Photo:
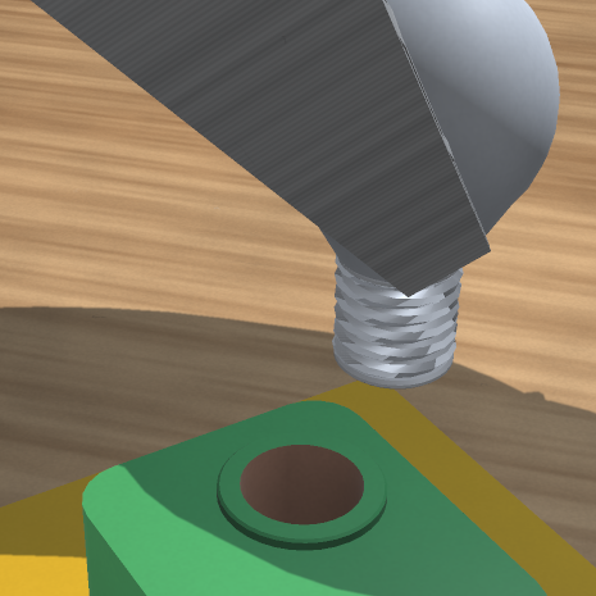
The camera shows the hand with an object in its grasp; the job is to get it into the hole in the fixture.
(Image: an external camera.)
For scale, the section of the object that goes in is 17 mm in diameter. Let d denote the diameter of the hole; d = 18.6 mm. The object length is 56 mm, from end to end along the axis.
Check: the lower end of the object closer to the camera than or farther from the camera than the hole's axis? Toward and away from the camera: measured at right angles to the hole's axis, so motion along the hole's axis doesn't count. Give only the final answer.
closer
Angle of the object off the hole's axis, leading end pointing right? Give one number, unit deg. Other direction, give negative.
0.0
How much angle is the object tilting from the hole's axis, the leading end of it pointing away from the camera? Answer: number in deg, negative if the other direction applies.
0.0
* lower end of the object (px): [393, 355]
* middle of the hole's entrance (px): [302, 483]
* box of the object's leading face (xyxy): [336, 324, 449, 388]
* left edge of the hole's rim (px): [240, 480]
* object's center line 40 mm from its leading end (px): [410, 86]
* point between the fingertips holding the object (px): [420, 183]
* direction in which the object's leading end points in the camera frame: [0.00, 0.84, 0.54]
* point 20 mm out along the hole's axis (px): [304, 374]
